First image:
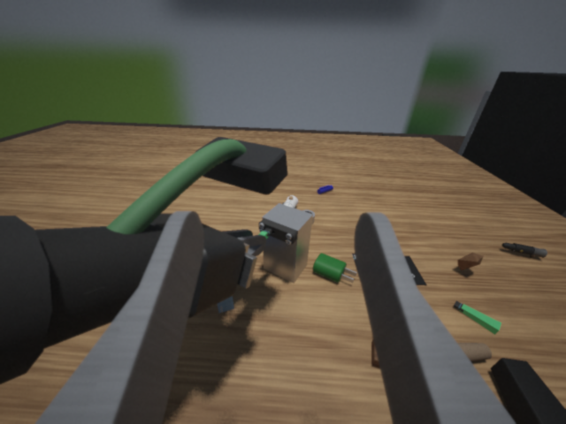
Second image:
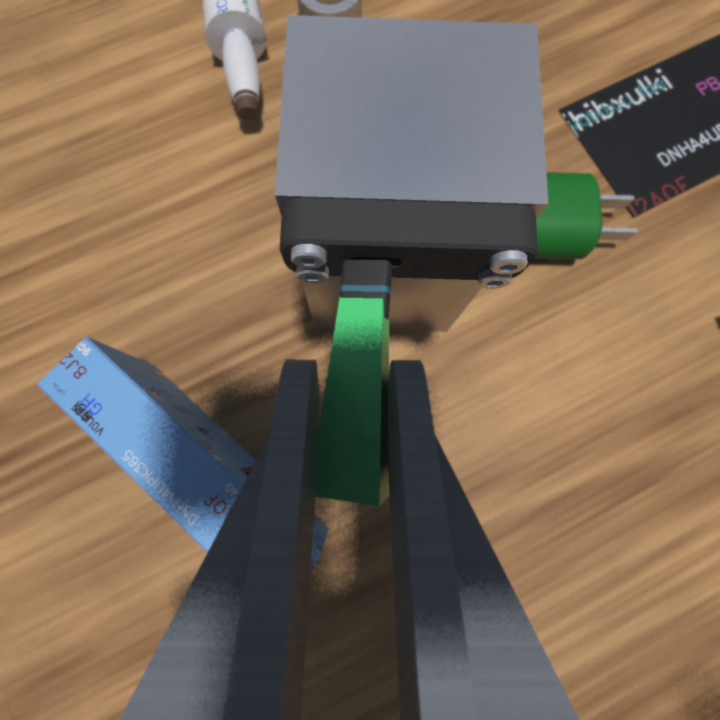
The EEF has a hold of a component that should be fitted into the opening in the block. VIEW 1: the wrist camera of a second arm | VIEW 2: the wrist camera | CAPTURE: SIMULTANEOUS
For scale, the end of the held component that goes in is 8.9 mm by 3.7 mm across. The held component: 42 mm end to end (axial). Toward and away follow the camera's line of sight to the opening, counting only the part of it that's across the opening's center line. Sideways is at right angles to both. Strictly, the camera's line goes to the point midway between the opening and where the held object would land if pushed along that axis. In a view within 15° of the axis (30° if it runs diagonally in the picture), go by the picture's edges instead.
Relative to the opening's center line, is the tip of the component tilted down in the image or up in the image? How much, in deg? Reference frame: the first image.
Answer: up, 3°

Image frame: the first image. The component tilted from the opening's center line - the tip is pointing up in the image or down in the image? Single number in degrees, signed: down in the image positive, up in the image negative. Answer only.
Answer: -3

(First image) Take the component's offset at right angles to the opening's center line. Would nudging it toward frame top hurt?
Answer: Yes

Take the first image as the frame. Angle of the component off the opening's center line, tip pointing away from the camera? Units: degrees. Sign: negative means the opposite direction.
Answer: -9

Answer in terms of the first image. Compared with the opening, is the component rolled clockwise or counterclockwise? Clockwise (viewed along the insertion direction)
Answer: counterclockwise

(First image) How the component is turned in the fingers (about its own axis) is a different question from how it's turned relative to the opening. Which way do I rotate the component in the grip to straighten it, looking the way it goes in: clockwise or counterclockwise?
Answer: clockwise
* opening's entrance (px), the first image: (271, 231)
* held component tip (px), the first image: (269, 229)
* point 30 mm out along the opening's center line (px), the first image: (255, 246)
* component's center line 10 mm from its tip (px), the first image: (263, 235)
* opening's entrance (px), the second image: (376, 262)
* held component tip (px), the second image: (367, 262)
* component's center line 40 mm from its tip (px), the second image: (350, 483)
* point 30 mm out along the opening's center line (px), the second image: (372, 422)
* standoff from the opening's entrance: 1.2 mm
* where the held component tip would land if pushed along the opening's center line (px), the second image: (367, 256)
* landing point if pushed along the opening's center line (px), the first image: (269, 229)
